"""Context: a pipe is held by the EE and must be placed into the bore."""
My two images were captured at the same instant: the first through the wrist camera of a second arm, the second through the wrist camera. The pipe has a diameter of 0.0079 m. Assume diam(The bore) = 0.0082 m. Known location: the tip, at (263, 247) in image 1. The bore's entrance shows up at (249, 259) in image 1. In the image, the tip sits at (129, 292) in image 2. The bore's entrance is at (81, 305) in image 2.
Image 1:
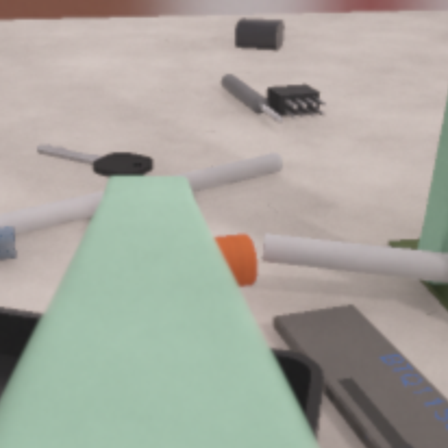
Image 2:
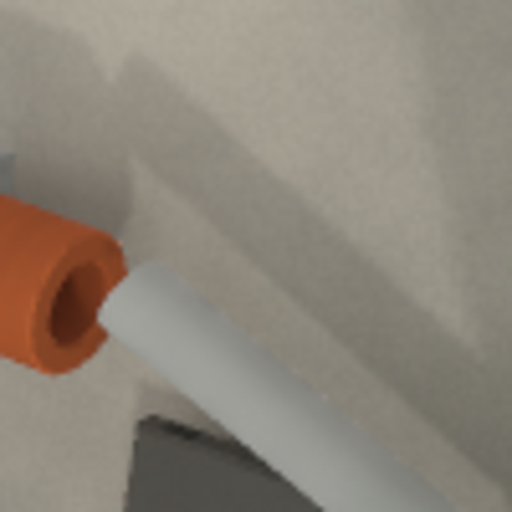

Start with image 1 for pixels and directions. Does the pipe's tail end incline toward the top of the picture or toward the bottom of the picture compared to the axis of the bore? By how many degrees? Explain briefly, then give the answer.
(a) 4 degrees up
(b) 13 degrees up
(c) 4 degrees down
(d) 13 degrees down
Tip at (263, 247)
30 mm back along its center line: (372, 259)
If it were straight, that would be at (361, 236)
The difference has a component of 23.8 px toward the bottom of the picture
At about 3.58 px/mm, that's 23.8 / 3.58 = 6.6 mm
Its tail end leans asin(6.6 / 30) = 13° that way, so its tip points toward the top of the picture
Answer: d
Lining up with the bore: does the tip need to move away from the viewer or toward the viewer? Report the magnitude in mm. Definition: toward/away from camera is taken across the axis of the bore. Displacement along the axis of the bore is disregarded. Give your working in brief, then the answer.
Image 1: tip at (263, 247), bore at (249, 259)
Image 2: tip at (129, 292), bore at (81, 305)
Let g be the gap along the axis, d the offset away from image 1's camera, and s the offset downward in image 1
s ≈ -2.7 mm
In image 1 it looks 4.4 mm out along the axis: 0.95 g - 0.32 d = 4.4
In image 2 it looks -2.7 mm across the axis (down is positive): -1.0 d + 0.07 s = -2.7
Solving: g = 5.5 mm, d = 2.5 mm
Answer: Toward, 2.5 mm
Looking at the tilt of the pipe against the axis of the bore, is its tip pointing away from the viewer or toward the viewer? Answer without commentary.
Away
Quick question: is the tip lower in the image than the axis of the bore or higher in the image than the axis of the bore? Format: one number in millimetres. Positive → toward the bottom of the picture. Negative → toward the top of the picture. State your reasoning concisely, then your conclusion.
Tip at (263, 247), bore at (249, 259)
Gap along the axis ≈ 5.5 mm
Pushed straight in, it lands at (245, 249)
Its miss has a component of 9.9 px toward the top of the picture
Scale that way ≈ 3.64 px/mm
Offset = 9.9 / 3.64 = 2.7 mm
Answer: -2.7
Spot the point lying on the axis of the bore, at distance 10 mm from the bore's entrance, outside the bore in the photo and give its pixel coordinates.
(283, 255)
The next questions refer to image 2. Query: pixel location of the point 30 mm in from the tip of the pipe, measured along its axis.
(382, 500)
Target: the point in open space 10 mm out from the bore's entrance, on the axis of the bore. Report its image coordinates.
(173, 340)
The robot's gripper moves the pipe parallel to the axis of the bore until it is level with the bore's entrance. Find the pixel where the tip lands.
(78, 272)
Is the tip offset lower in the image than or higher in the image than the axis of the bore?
Higher
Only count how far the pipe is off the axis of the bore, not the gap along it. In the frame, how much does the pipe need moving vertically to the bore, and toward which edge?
2.7 mm, toward the bottom edge
